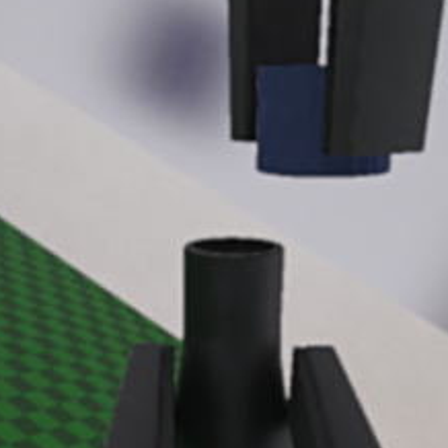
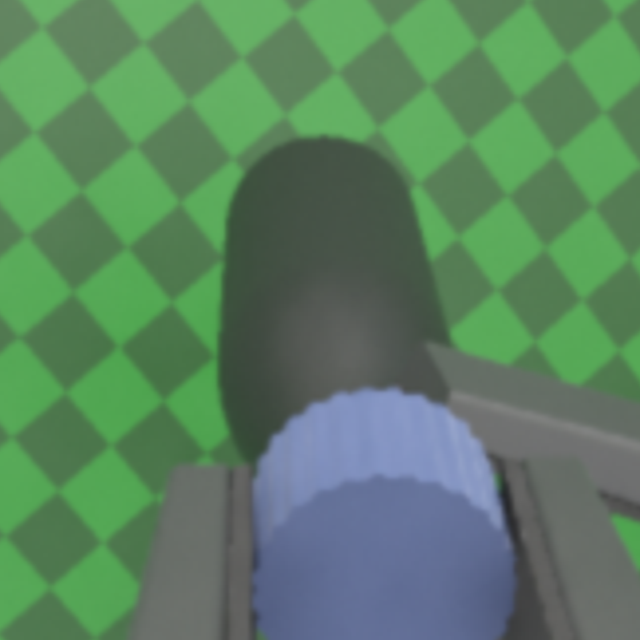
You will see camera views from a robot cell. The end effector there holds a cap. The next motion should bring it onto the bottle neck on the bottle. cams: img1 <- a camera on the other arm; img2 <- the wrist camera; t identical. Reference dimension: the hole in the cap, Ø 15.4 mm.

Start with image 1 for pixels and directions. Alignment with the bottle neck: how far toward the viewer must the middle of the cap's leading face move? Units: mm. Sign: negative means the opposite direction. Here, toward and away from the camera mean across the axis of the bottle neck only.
7

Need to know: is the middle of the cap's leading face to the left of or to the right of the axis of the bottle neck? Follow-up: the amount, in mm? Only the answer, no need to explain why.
right, 12 mm

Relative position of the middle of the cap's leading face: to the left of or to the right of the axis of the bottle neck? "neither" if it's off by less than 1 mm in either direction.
right
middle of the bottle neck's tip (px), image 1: (234, 245)
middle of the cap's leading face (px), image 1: (322, 170)
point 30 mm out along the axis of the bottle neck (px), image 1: (239, 20)
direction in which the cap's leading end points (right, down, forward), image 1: [0.01, 0.93, 0.38]
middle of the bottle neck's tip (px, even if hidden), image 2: (356, 583)
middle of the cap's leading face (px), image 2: (372, 498)
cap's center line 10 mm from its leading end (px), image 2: (380, 561)
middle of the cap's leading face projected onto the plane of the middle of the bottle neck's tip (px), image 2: (365, 443)
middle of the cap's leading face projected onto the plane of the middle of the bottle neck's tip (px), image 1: (318, 238)

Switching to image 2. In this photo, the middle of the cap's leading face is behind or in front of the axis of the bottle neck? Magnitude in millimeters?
in front, 14 mm
